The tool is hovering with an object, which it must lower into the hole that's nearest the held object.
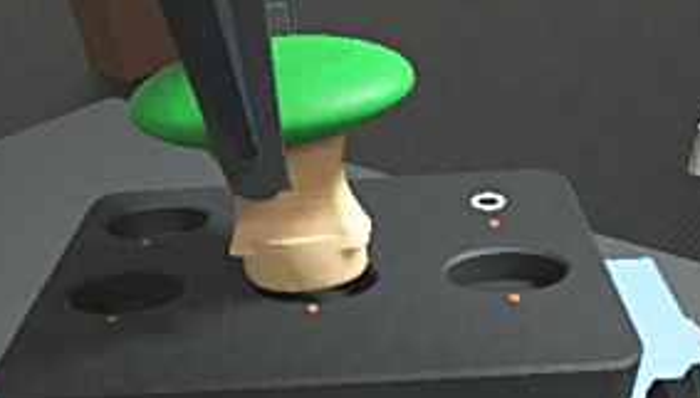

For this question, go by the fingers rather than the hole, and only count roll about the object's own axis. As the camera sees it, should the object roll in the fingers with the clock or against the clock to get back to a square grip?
against the clock
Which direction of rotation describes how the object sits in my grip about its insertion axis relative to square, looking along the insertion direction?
Clockwise
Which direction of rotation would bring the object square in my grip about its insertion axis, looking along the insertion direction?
Counterclockwise
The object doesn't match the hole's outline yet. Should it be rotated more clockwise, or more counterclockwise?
It should be rotated more counterclockwise.
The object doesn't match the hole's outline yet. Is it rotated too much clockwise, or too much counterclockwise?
It's rotated too much clockwise.
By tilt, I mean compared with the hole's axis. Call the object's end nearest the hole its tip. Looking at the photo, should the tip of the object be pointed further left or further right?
It should be pointed further left.
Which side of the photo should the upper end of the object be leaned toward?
The right.
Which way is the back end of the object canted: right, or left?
It's canted left.
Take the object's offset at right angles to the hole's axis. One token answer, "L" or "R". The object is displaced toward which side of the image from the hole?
L
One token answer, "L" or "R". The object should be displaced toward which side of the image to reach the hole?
R
